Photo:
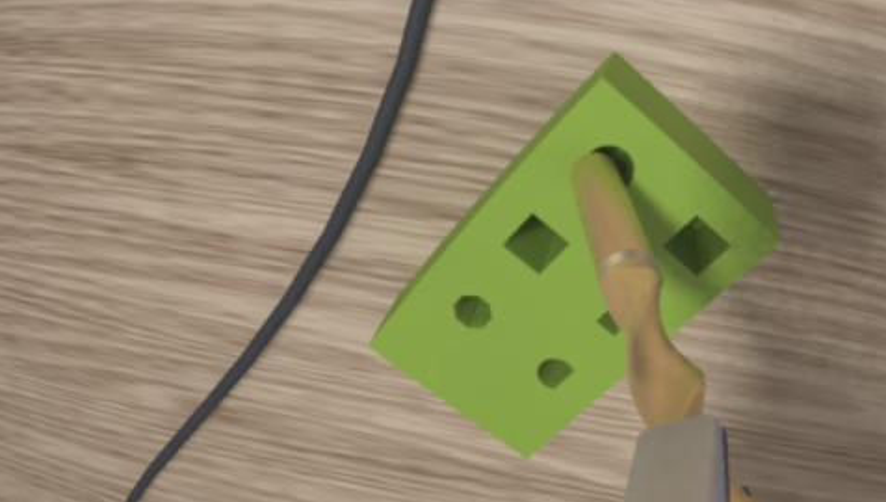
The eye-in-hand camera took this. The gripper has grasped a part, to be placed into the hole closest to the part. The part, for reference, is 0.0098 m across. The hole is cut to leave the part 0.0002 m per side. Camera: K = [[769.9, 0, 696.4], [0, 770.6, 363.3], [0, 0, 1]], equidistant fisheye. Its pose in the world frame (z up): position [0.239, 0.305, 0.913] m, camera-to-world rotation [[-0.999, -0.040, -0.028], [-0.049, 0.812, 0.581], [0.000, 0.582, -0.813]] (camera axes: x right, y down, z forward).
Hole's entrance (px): (609, 169)
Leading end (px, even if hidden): (592, 173)
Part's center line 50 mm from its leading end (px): (639, 304)
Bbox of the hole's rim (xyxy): [584, 146, 633, 191]
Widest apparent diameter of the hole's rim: 49 px
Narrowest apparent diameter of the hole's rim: 45 px
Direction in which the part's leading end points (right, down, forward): [-0.25, -0.60, 0.76]
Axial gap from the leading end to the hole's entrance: 1.1 mm
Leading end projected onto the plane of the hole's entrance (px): (593, 171)
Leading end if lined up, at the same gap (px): (608, 171)

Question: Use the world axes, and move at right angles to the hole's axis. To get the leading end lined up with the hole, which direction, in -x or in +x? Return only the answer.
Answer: -x

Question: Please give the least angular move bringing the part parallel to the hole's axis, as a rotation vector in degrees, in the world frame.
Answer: [2, 15, 0]

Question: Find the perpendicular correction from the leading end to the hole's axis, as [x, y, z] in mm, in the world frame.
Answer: [-3.2, -0.6, 0.0]

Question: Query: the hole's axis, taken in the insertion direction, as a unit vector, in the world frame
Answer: [0.00, 0.00, -1.00]

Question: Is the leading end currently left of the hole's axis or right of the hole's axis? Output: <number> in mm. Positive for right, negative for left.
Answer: -3.0

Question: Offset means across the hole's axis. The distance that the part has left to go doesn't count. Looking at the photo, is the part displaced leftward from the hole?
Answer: Yes

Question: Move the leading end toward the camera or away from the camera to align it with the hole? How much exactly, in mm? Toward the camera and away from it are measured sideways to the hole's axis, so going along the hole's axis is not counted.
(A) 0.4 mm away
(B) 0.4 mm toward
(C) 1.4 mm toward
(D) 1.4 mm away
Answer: C

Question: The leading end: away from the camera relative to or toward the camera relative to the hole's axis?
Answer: Away
